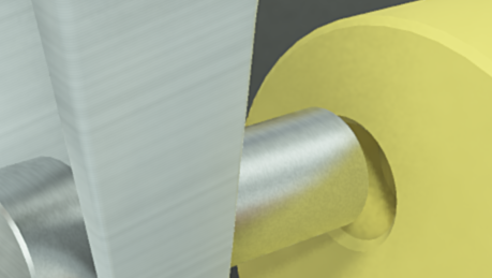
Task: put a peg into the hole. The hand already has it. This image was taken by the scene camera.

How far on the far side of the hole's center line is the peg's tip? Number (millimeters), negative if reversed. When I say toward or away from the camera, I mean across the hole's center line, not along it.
-11.0
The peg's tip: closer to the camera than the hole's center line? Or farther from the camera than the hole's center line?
closer
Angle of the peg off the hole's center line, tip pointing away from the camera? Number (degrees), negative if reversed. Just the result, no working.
+2
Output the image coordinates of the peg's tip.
[324, 166]
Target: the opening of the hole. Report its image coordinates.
[347, 183]
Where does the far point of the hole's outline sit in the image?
[311, 194]
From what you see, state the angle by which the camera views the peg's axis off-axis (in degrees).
50°
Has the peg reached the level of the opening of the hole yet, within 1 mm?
no
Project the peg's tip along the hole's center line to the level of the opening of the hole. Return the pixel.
[382, 149]
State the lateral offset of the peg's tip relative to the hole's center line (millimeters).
11.5 mm
